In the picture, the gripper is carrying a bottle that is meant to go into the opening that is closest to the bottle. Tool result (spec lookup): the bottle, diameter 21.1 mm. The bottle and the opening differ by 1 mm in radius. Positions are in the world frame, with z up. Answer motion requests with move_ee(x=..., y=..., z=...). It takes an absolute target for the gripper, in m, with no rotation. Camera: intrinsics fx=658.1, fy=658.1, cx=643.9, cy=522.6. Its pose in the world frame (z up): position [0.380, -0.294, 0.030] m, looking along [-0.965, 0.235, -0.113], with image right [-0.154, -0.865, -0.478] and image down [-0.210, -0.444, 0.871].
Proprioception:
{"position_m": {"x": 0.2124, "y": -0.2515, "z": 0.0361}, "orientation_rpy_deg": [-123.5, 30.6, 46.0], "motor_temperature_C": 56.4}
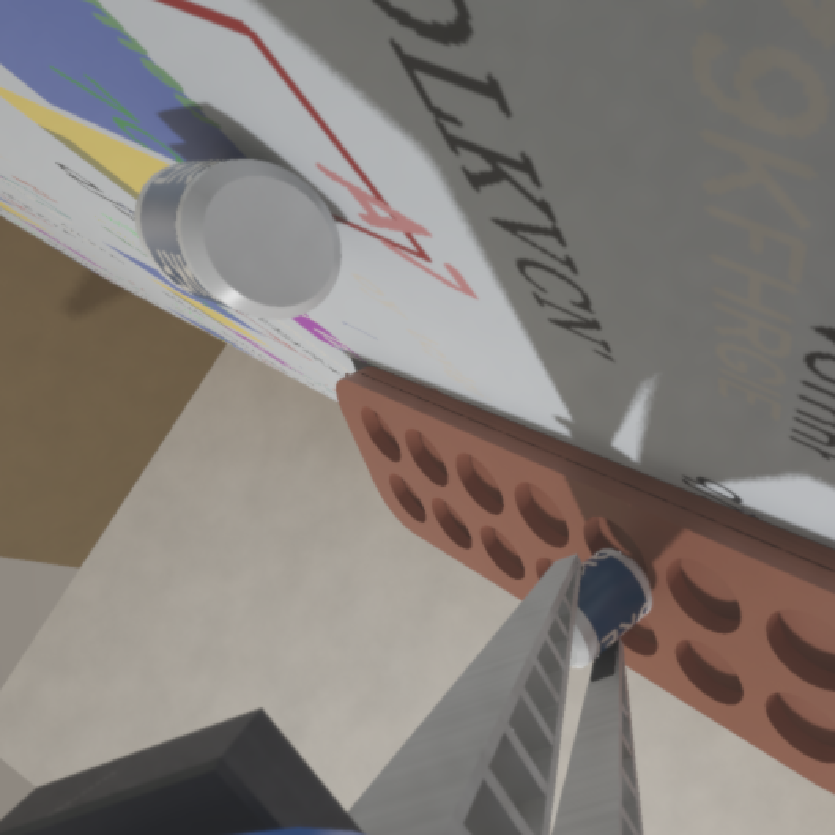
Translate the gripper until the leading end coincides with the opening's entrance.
move_ee(x=0.2135, y=-0.2451, z=0.0316)
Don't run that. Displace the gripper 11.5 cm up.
move_ee(x=0.2124, y=-0.2515, z=0.1511)
